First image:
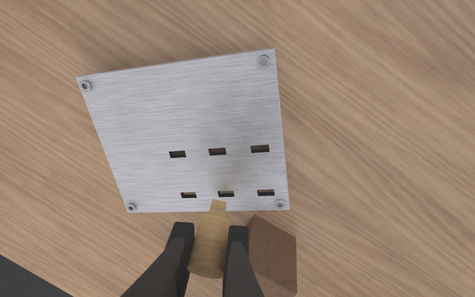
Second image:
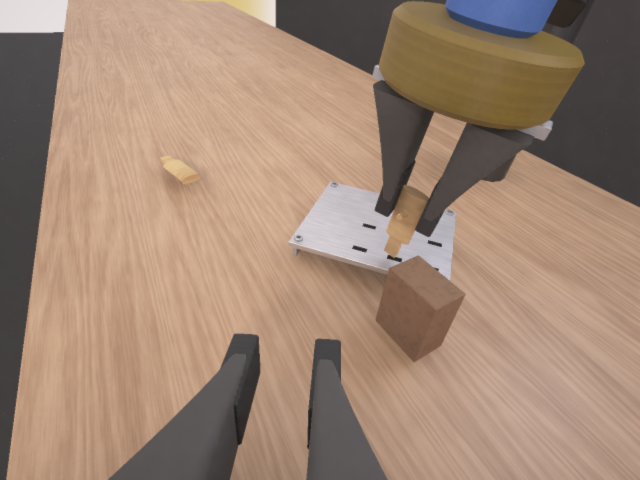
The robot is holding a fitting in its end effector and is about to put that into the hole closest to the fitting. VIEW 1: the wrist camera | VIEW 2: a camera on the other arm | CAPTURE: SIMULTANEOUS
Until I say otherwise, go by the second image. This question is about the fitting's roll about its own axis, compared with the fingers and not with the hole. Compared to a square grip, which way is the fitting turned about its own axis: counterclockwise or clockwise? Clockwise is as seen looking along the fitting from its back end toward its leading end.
clockwise
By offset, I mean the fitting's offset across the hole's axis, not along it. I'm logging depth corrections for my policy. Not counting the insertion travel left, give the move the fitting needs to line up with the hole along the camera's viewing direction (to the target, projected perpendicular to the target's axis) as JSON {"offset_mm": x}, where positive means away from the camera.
{"offset_mm": 2}
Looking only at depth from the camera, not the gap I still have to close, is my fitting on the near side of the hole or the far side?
It's on the near side.
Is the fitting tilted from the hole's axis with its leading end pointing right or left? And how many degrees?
7° left
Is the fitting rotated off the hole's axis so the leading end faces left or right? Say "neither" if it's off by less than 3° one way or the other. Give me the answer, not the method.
left
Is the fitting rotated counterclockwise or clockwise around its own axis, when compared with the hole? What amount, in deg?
23° clockwise
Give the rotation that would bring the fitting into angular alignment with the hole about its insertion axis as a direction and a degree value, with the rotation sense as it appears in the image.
anticlockwise 23 deg
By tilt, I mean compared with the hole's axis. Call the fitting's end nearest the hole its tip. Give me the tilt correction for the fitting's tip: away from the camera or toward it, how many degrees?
Toward the camera, 2°
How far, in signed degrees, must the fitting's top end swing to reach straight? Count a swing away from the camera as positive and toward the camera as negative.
+2°
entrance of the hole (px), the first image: [226, 194]
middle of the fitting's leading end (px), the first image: [219, 202]
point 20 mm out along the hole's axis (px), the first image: [218, 214]
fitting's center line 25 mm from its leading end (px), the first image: [213, 231]
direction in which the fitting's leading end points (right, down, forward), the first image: [0.06, -0.44, 0.89]
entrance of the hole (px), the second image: [394, 258]
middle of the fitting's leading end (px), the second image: [390, 253]
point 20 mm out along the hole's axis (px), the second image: [400, 235]
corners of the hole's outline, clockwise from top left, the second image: [387, 254], [402, 258], [401, 262], [386, 258]
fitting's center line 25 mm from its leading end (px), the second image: [402, 225]
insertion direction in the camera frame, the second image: [-0.07, 0.78, 0.62]
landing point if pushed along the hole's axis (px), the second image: [388, 259]
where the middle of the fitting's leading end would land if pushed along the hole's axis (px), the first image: [221, 197]
